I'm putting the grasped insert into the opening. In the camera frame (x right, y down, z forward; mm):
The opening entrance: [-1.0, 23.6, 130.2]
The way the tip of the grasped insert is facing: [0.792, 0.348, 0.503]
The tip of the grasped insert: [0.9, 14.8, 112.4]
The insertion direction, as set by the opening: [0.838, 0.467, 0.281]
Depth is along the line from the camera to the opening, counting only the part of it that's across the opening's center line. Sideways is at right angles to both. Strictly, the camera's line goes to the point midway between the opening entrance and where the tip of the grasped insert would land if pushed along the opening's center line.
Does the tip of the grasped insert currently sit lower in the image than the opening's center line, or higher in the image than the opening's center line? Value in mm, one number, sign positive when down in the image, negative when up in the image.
-6
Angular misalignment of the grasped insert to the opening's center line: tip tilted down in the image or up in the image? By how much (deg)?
Up, 7 degrees
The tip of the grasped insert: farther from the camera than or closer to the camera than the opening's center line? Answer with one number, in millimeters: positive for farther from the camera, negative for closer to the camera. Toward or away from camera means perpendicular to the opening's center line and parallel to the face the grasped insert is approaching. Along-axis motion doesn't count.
-17
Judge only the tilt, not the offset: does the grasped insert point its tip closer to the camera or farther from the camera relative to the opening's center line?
Farther
